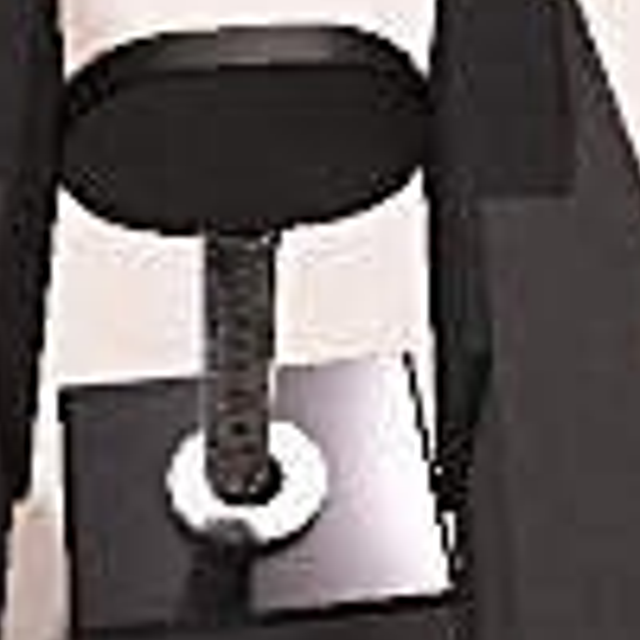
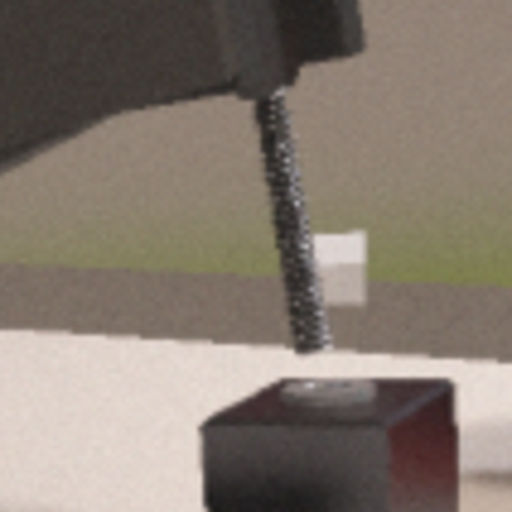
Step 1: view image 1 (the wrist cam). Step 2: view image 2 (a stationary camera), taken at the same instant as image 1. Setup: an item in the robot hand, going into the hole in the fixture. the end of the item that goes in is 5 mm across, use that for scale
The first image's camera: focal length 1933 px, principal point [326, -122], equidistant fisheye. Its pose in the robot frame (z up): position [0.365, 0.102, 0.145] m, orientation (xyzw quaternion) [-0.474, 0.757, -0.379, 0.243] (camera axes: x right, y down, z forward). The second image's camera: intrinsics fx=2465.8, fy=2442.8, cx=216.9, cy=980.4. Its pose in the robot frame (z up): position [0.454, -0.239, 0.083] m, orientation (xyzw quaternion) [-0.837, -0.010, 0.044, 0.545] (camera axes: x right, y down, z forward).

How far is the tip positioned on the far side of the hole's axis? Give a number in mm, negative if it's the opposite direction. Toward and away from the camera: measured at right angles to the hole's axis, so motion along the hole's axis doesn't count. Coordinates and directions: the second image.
2
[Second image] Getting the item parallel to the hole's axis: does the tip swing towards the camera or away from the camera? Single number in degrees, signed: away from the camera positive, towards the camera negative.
0.2
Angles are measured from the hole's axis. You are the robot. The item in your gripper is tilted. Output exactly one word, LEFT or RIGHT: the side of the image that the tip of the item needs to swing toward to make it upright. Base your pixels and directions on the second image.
LEFT
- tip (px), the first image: [235, 469]
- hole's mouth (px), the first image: [247, 478]
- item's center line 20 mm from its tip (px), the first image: [239, 316]
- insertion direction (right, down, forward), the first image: [0.01, 0.80, 0.59]
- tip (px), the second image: [314, 351]
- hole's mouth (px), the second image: [328, 386]
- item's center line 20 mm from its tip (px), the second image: [284, 187]
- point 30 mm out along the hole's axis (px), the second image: [317, 134]
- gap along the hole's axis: 4 mm
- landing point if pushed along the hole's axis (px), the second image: [315, 384]
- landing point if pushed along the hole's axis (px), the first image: [237, 501]
